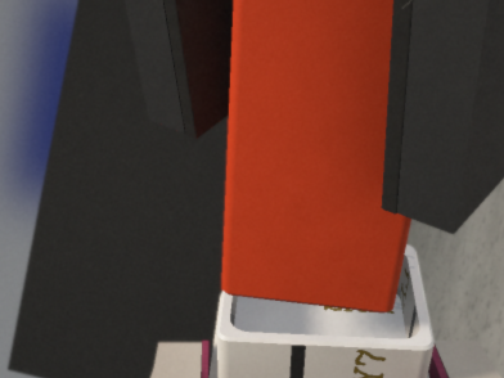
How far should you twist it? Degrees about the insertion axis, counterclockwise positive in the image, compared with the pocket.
+4.2
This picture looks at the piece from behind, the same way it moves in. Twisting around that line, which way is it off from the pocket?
Clockwise.
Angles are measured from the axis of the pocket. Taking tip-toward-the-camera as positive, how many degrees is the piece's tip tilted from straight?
5.5 degrees
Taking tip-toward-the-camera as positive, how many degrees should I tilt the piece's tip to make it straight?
-5.5 degrees
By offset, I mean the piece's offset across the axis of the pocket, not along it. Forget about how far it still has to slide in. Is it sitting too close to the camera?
Yes
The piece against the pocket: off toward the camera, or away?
toward the camera
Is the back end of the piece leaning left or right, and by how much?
Right, 2.2°
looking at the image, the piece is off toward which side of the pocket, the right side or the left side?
the left side
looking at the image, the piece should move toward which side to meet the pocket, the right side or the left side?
the right side
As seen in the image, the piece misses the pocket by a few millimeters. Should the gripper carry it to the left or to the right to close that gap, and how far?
To the right, 2.0 mm
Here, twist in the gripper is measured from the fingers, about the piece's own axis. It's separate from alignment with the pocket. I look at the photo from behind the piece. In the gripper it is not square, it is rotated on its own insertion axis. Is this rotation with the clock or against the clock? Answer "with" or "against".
against
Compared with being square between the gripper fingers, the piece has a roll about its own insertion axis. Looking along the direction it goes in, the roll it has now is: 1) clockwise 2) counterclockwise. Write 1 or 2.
2
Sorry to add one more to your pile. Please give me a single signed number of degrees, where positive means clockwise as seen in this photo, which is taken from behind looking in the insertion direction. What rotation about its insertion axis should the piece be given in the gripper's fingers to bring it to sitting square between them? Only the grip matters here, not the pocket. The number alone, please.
31.1
